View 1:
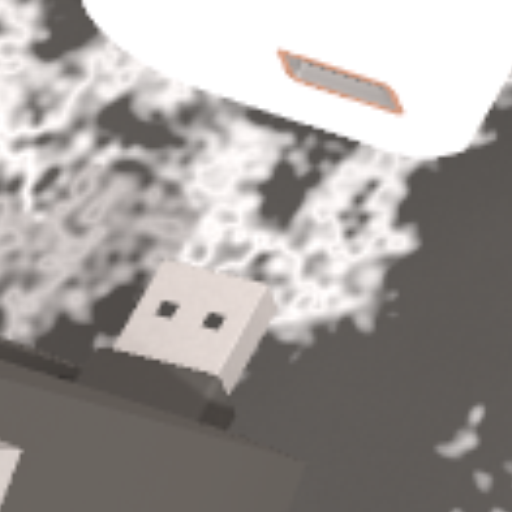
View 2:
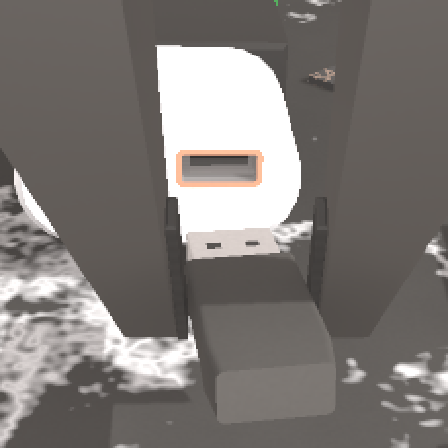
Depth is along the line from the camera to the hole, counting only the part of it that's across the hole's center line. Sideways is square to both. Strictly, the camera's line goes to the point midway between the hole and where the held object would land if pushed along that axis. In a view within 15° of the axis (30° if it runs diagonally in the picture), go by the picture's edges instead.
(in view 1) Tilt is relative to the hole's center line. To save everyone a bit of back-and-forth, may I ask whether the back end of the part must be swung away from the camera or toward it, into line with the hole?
Away
